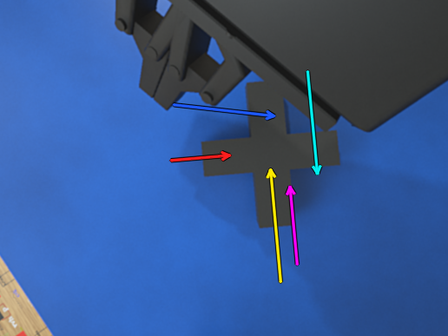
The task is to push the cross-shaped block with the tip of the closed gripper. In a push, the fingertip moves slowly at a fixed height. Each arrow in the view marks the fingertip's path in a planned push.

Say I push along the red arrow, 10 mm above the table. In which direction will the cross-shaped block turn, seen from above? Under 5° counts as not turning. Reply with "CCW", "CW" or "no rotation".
no rotation
